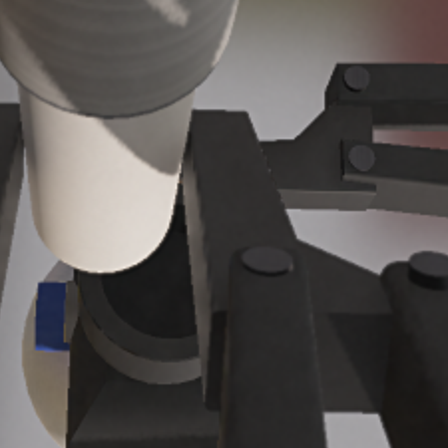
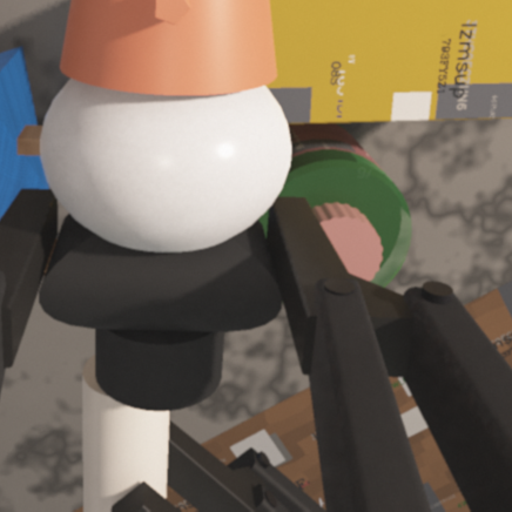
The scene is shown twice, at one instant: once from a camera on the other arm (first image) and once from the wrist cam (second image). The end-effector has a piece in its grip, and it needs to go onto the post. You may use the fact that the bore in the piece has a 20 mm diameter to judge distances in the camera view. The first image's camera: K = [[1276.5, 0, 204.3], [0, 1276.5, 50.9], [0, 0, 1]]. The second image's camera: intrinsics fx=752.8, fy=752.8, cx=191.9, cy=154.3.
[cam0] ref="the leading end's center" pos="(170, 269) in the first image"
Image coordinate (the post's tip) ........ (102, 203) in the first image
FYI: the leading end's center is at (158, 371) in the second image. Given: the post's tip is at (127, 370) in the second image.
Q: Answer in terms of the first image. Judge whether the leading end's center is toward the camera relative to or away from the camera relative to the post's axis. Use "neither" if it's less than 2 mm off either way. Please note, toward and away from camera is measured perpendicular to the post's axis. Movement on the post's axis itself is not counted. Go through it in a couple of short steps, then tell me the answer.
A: The first image: leading end at (170, 269), post at (102, 203)
The second image: leading end at (158, 371), post at (127, 370)
Let g be the gap along the axis, d the offset away from the first image's camera, and s the offset to the right in the first image
s ≈ 10.7 mm
In the first image it looks 9.0 mm out along the axis: 0.33 g - 0.94 d + 0.09 s = 9.0
In the second image it looks -0.1 mm out along the axis: 0.82 g - 0.03 d - 0.58 s = -0.1
Solving: g = 7.2 mm, d = -6.0 mm
=> toward
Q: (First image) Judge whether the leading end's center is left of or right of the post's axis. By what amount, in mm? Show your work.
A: Leading end at (170, 269), post at (102, 203)
Gap along the axis ≈ 7.1 mm
Pushed straight on, it lands at (173, 254)
Its miss has a component of 76.7 px right
Scale that way ≈ 7.2 px/mm
Offset = 76.7 / 7.2 = 10.7 mm
=> 10.7 mm right
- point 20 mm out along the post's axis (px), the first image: (100, 246)
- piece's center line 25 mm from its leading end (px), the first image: (160, 313)
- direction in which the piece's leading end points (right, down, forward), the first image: [0.09, -0.44, -0.90]
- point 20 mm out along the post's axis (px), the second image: (128, 291)
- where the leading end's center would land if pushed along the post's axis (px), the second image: (157, 399)
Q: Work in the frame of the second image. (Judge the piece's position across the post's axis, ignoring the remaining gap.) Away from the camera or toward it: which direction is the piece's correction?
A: Away from the camera.
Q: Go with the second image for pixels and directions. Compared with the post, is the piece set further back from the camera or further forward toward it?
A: Further forward
